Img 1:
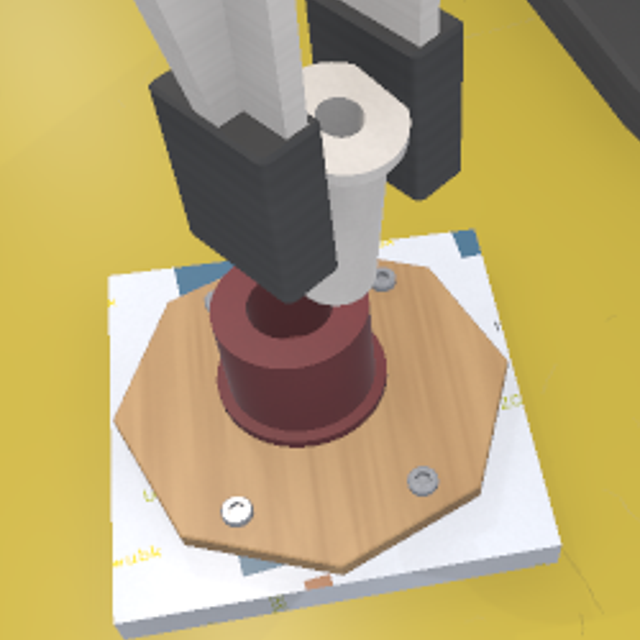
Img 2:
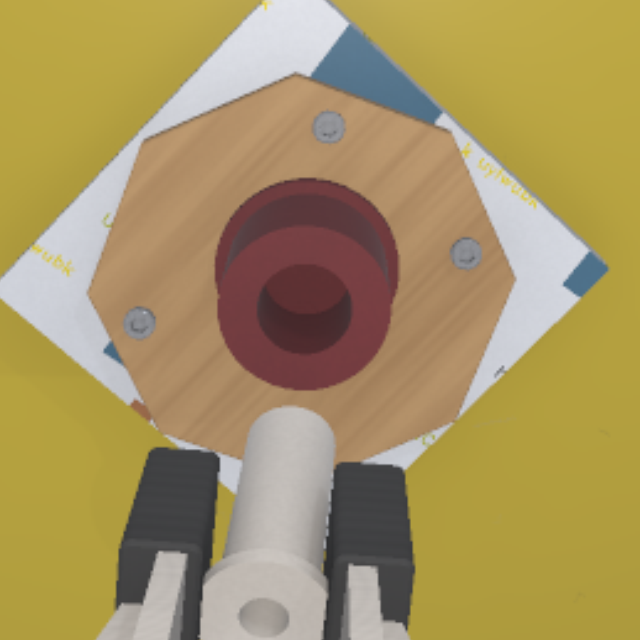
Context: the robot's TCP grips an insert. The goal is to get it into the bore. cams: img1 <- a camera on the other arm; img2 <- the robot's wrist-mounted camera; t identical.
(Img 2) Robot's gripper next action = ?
Swing the insert's rear end 3° right and 11° towards the camera, pivoting on its leading end. Shift the insert 12 mm towards the camera. Then slide it straight in.
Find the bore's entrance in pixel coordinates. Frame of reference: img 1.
[289, 304]
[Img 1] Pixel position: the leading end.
[334, 268]
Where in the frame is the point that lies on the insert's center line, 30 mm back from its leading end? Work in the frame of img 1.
[339, 129]
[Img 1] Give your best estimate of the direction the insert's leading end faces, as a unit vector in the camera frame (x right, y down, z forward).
[-0.15, 0.41, 0.90]
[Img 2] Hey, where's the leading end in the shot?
[291, 443]
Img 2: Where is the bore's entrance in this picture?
[304, 309]
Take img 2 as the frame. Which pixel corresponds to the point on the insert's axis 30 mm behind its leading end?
[266, 605]
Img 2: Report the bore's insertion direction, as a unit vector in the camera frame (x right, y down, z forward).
[-0.05, -0.21, 0.98]
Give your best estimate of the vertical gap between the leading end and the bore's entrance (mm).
18 mm
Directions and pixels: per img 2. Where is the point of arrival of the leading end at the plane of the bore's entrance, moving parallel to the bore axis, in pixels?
[295, 388]
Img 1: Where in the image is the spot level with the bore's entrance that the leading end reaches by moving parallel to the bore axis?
[344, 346]
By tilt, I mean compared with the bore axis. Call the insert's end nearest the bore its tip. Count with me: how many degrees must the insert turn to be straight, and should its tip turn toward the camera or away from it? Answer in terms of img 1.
10 degrees, toward the camera.
